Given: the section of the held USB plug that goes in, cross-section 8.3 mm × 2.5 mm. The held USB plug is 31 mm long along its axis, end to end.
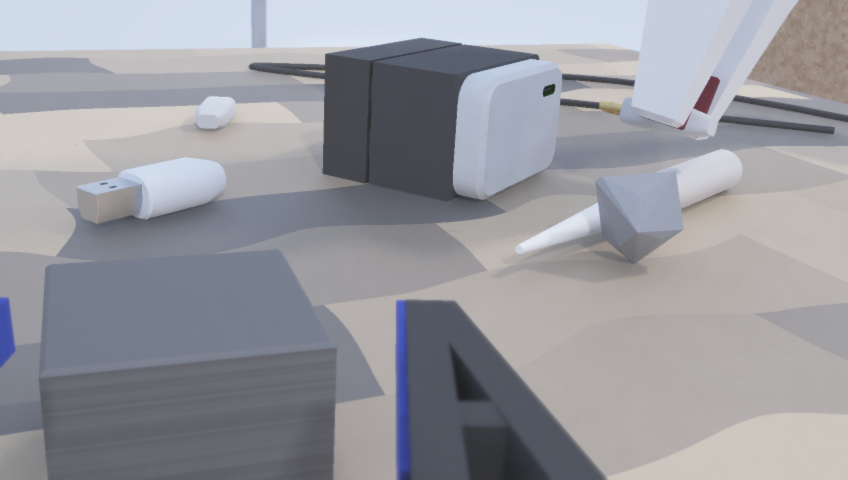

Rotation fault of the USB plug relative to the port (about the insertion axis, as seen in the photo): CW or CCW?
CW
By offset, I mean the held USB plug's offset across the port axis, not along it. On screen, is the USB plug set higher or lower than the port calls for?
lower
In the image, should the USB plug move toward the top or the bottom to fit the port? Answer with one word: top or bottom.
top
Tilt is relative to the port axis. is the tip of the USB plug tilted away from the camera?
yes
